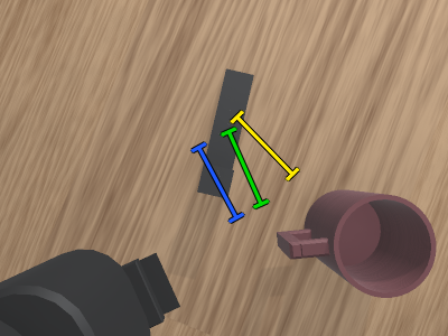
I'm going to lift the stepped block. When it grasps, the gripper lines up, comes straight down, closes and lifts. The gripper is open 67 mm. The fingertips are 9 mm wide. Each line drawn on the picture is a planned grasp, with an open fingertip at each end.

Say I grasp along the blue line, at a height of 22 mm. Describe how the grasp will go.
It's held firmly, and lifts cleanly.
